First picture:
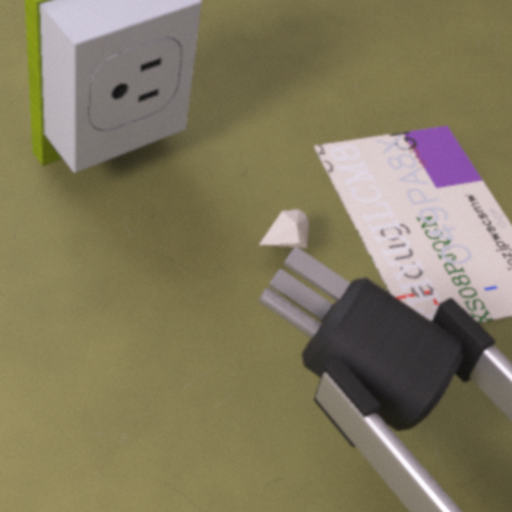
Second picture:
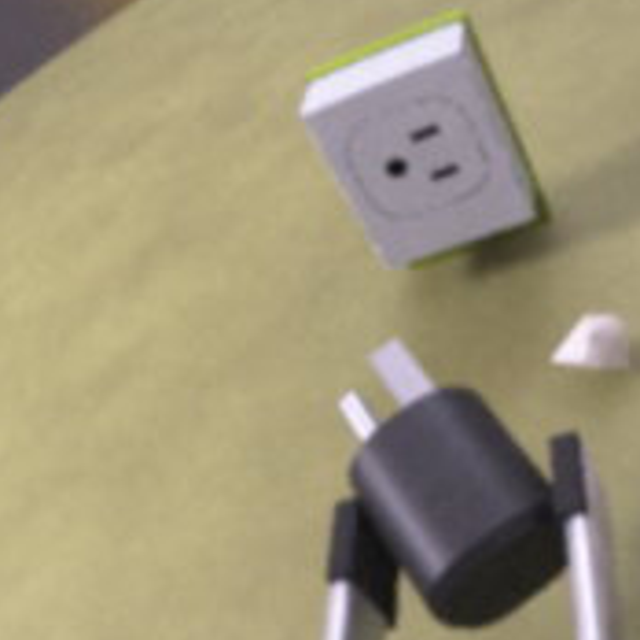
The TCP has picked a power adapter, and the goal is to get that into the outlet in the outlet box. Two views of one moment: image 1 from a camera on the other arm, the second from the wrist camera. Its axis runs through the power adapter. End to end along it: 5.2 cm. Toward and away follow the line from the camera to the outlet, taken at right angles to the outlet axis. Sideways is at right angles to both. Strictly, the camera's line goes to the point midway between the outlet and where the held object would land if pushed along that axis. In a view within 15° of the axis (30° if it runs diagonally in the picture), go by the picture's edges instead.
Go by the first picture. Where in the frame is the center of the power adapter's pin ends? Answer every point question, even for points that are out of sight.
[272, 279]

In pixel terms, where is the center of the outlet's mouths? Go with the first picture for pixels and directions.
[135, 85]

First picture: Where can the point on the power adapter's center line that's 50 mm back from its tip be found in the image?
[429, 387]

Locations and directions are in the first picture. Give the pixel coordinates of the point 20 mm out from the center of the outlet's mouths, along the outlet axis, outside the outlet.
[169, 124]

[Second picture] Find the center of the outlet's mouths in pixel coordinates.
[417, 160]

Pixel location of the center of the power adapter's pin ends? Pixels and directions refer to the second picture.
[374, 383]

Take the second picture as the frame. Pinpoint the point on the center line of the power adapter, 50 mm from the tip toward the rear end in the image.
[508, 571]

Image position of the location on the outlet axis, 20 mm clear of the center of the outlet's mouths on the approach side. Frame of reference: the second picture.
[413, 198]

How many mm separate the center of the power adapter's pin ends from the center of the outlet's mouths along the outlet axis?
82.4 mm

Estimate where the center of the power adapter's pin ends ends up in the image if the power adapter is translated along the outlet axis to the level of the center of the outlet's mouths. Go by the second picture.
[398, 174]

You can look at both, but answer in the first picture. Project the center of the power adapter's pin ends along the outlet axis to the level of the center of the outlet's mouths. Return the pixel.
[118, 96]

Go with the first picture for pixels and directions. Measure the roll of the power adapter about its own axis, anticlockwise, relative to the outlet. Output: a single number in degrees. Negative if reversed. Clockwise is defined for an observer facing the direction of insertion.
0

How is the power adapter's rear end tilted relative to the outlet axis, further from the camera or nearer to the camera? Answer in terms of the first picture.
further

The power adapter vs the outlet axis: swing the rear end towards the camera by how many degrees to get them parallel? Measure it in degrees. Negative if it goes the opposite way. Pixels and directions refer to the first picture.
25

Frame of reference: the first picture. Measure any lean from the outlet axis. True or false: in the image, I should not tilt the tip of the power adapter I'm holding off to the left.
True

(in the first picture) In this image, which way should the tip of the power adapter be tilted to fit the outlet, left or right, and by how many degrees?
Right, 15 degrees

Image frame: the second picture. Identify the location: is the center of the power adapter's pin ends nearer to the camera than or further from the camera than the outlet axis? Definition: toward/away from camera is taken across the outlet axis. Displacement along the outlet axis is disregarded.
further

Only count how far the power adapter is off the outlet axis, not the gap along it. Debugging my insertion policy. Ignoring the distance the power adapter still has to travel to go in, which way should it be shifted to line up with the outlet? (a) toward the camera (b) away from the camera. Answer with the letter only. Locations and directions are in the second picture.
a
